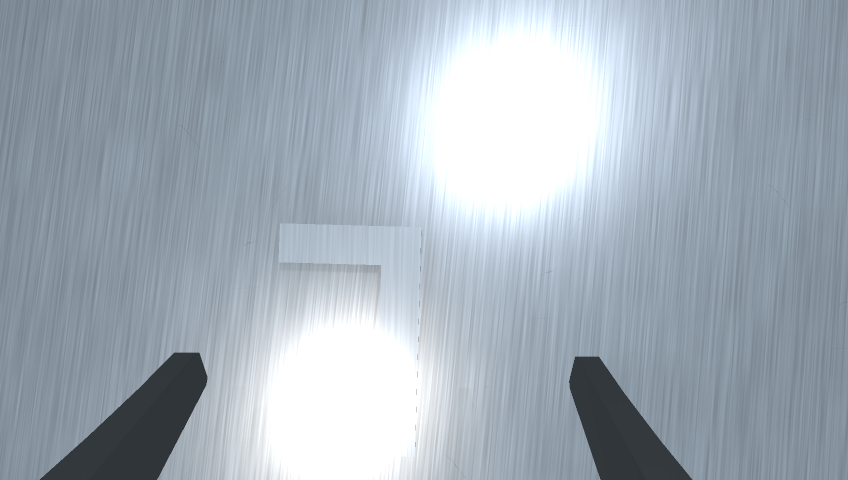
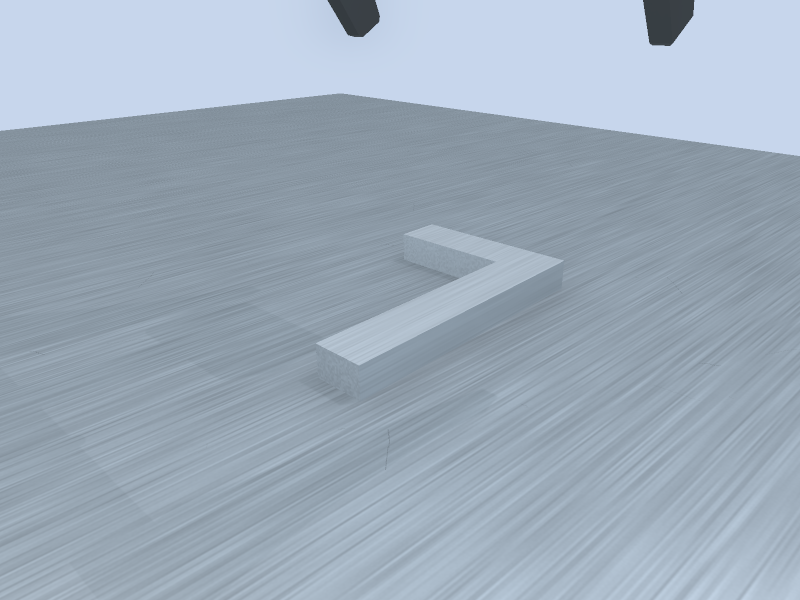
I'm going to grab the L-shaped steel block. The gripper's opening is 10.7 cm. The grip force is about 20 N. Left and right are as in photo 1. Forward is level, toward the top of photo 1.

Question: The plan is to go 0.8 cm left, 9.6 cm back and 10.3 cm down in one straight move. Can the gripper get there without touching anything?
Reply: No.
